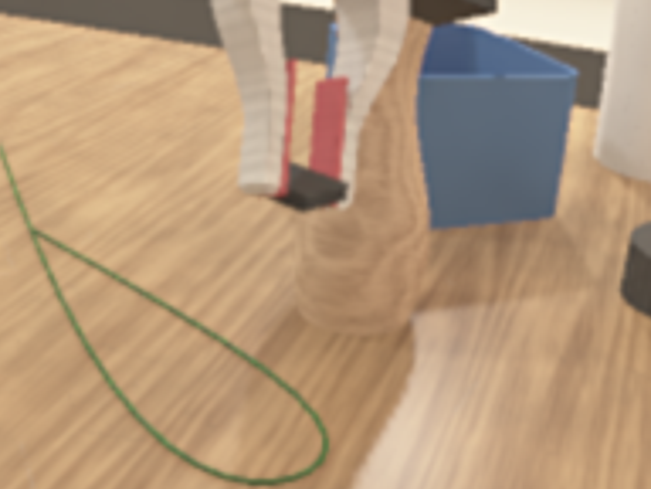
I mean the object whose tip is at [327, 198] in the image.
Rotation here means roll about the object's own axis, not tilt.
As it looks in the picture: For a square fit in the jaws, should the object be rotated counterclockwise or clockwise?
Clockwise
